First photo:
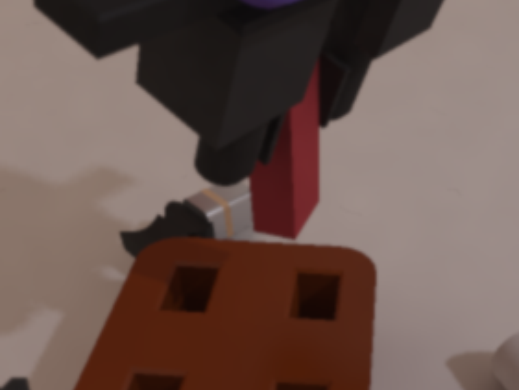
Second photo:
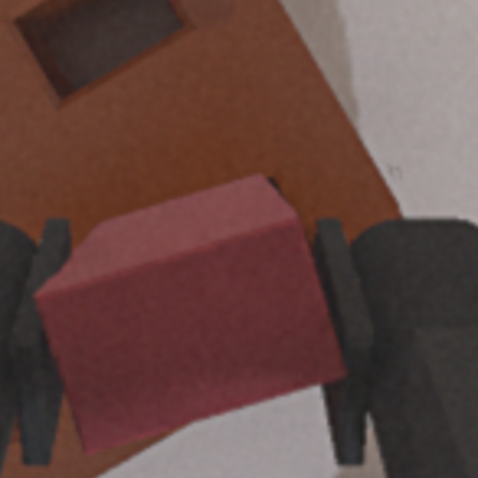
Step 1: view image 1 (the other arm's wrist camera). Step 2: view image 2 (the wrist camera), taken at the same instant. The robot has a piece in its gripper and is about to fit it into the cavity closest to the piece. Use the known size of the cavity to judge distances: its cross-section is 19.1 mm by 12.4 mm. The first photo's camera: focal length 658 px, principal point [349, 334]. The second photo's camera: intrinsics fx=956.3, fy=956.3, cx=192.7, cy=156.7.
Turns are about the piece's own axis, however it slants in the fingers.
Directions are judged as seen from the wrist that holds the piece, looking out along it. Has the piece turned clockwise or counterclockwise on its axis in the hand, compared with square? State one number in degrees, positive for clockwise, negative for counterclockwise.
-17
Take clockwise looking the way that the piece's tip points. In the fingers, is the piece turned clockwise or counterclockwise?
Counterclockwise
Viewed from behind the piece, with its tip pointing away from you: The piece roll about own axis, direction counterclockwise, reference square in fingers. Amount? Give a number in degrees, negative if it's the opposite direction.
+17
